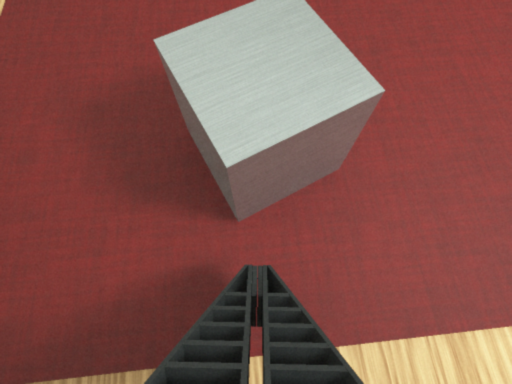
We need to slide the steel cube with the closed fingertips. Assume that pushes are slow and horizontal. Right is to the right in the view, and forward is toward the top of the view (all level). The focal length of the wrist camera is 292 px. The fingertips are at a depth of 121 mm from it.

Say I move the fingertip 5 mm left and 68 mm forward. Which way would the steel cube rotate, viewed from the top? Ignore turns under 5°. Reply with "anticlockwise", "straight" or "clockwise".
clockwise
